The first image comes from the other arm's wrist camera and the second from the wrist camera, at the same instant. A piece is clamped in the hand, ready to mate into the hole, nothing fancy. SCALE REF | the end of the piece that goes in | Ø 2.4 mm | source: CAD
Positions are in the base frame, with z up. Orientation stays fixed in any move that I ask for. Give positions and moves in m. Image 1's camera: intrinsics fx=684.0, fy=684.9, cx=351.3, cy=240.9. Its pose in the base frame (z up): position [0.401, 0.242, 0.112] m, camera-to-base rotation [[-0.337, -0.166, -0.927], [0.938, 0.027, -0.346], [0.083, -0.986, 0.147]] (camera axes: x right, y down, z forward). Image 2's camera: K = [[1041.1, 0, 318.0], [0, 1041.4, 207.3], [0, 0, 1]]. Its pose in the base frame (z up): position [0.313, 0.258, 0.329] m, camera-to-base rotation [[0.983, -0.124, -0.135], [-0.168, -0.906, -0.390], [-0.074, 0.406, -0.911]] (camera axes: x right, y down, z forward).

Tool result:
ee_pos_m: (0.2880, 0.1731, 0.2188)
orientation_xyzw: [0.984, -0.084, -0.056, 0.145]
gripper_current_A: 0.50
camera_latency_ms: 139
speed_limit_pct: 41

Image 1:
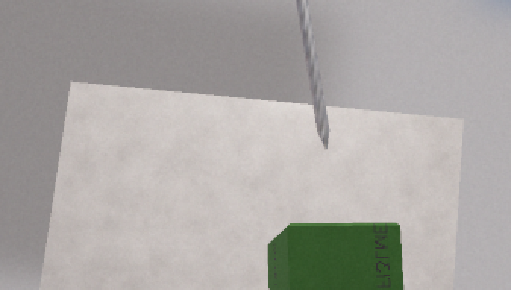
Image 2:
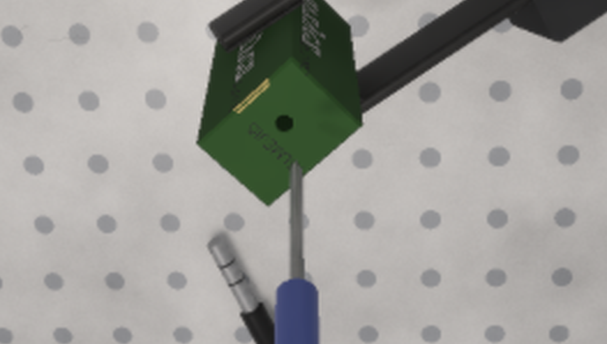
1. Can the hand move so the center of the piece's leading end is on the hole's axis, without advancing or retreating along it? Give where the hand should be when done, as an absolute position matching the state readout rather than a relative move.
(0.2858, 0.1738, 0.2190)
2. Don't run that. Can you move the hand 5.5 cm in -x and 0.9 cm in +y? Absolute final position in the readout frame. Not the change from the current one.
(0.2330, 0.1821, 0.2188)
